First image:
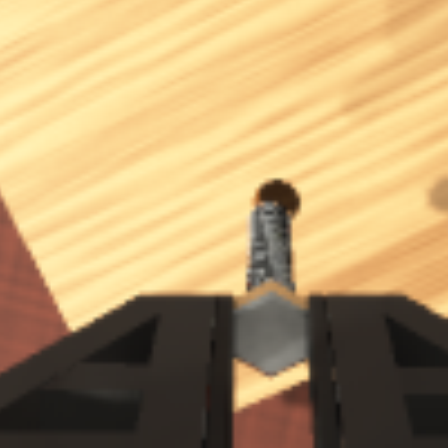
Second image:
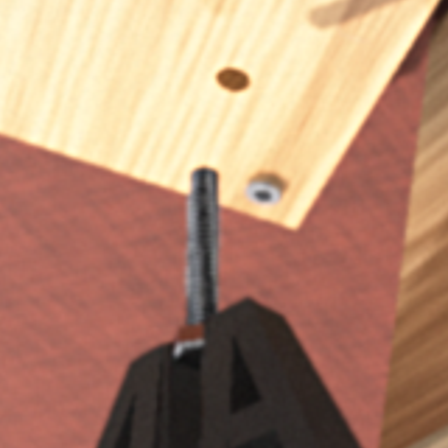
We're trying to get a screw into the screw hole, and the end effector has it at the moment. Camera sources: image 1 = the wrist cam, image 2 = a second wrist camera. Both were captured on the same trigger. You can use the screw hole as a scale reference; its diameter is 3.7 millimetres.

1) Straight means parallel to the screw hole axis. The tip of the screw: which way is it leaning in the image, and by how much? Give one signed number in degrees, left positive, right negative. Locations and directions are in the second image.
9°

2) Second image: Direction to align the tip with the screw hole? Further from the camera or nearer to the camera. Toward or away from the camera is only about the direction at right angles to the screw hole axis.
further

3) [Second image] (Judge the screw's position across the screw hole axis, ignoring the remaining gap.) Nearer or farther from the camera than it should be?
nearer
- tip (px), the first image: [269, 220]
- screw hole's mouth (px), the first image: [277, 202]
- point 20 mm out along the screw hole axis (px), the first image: [249, 260]
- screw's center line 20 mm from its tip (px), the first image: [271, 336]
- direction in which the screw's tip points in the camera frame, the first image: [0.11, -0.24, 0.96]
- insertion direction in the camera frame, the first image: [0.21, -0.12, 0.97]
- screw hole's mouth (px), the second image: [233, 79]
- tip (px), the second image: [204, 174]
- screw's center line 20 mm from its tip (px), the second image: [201, 357]
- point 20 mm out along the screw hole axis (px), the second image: [197, 239]
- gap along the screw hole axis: 13.5 mm
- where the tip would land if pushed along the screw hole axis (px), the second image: [228, 69]
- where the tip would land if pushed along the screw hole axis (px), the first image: [286, 185]
